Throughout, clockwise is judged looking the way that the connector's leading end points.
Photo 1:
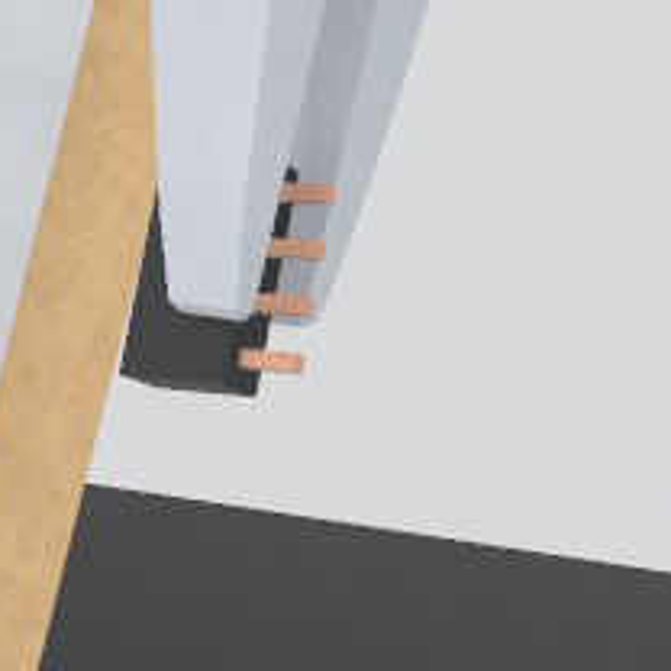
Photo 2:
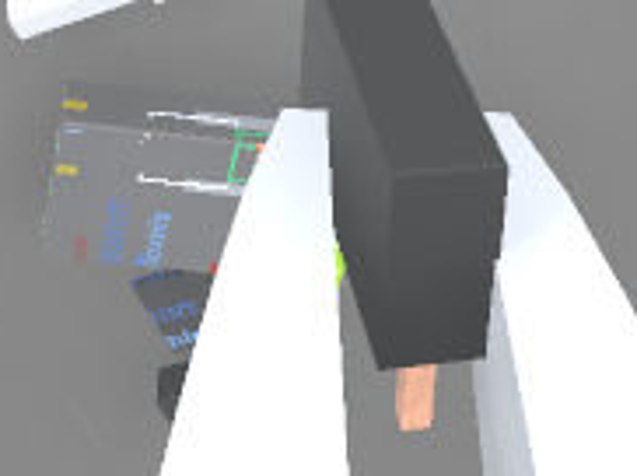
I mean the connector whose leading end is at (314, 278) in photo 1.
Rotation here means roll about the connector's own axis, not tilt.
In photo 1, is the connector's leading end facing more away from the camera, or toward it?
toward
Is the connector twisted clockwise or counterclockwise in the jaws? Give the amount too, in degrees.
9.8° counterclockwise
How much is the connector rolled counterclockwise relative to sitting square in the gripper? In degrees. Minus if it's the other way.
9.8
